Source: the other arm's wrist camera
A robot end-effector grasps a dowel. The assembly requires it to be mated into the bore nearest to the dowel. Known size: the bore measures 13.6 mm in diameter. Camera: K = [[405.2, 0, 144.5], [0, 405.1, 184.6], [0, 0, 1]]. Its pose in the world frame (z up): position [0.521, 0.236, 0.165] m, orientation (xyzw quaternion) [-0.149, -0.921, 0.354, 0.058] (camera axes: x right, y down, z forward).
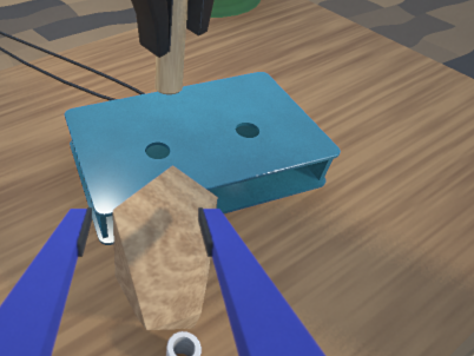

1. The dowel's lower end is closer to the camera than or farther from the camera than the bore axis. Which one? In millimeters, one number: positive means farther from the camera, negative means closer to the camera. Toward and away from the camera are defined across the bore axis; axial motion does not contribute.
6.7
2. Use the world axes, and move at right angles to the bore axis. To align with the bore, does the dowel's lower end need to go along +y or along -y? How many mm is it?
4.7 mm +y
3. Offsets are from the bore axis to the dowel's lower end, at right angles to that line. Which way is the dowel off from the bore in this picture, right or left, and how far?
Right, 4.3 mm
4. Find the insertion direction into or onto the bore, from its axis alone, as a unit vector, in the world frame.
[0.00, 0.00, -1.00]
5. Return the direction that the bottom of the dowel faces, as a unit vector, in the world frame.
[0.08, 0.21, -0.97]
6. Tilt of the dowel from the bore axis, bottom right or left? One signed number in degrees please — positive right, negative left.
0
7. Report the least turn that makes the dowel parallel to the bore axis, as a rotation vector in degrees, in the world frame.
[-12, 4, 0]
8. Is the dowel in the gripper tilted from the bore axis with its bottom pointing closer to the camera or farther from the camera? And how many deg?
13° closer
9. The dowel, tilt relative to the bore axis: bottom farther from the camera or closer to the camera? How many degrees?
13° closer
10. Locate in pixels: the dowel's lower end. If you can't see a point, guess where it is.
(168, 90)
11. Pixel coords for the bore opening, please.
(157, 150)
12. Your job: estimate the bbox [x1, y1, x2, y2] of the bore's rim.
[145, 142, 170, 159]
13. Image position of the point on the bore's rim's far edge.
(158, 142)
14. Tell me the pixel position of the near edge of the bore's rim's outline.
(157, 159)
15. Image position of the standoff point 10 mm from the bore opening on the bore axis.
(158, 136)
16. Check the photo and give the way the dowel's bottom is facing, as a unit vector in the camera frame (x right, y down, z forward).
[-0.01, 0.82, 0.57]
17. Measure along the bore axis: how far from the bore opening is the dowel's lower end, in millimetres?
33.9 mm
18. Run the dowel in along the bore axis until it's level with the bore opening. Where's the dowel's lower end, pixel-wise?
(165, 142)
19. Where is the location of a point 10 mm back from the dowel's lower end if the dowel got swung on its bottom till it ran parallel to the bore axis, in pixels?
(169, 72)
